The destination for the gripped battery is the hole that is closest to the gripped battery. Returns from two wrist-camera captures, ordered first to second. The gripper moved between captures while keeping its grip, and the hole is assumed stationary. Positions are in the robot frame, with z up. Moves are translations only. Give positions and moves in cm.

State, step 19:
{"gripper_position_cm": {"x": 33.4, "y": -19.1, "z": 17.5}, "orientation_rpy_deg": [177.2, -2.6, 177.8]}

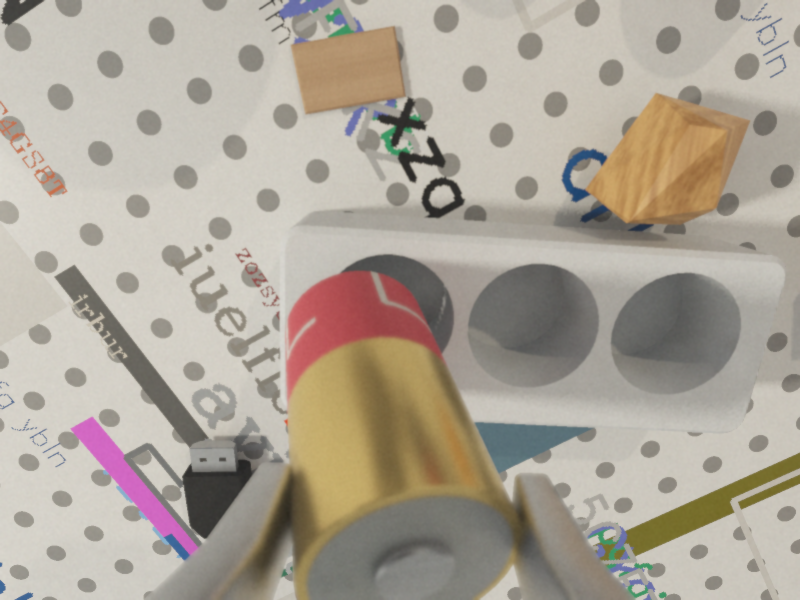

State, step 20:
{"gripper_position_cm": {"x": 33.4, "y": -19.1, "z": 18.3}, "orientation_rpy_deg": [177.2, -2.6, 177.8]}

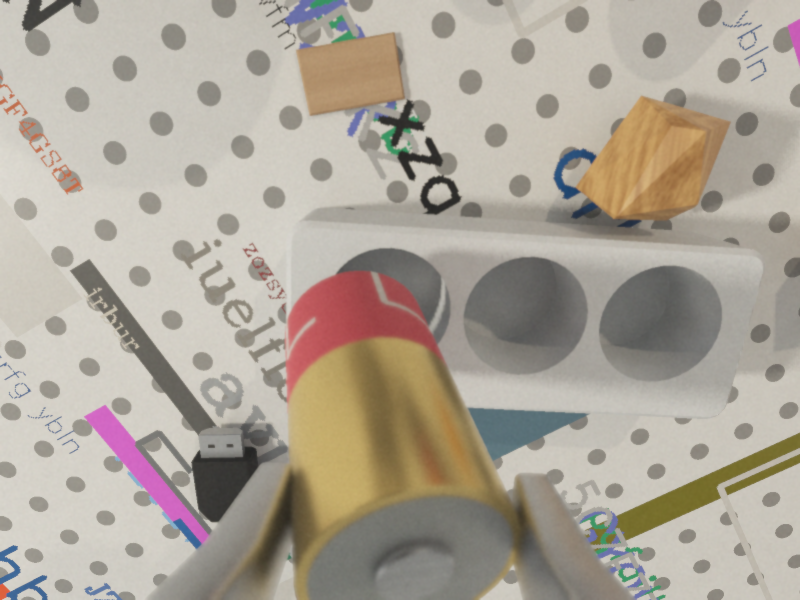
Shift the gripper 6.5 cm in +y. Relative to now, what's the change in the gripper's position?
{"x": 0.0, "y": 6.5, "z": 0.0}
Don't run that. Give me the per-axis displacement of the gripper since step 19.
{"x": 0.0, "y": 0.0, "z": 0.8}
